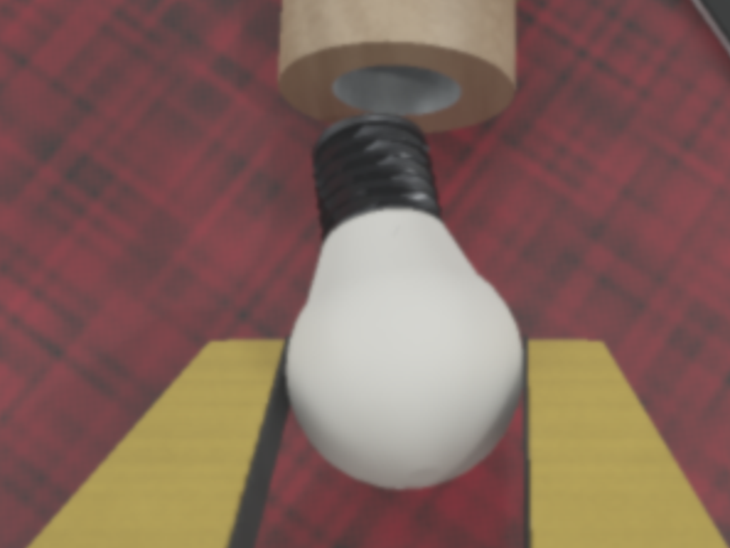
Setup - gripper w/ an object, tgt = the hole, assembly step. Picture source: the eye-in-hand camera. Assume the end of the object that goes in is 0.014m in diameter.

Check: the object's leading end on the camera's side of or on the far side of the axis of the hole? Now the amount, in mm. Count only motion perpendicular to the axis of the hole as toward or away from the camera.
1 mm to the far side
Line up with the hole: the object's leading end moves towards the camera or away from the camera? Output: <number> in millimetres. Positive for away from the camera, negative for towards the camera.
-1
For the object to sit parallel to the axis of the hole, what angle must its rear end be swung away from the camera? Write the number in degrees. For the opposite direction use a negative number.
17
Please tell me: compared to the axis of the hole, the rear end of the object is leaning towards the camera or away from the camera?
towards
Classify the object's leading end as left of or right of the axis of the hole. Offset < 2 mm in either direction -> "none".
left
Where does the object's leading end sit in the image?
[369, 147]
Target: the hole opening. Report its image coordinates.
[397, 90]
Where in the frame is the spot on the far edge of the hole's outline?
[395, 114]
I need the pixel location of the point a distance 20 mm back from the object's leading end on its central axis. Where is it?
[393, 291]
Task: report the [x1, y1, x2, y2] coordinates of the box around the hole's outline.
[332, 65, 460, 114]
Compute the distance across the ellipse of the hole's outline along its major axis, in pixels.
128
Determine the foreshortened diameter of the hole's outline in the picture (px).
50
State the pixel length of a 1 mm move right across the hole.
8.5
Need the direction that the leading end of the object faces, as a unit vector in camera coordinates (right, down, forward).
[-0.19, -0.81, 0.55]
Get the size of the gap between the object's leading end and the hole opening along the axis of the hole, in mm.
7
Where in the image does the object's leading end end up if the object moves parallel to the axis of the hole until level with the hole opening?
[371, 92]
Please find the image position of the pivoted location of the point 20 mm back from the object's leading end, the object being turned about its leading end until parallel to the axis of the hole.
[363, 313]
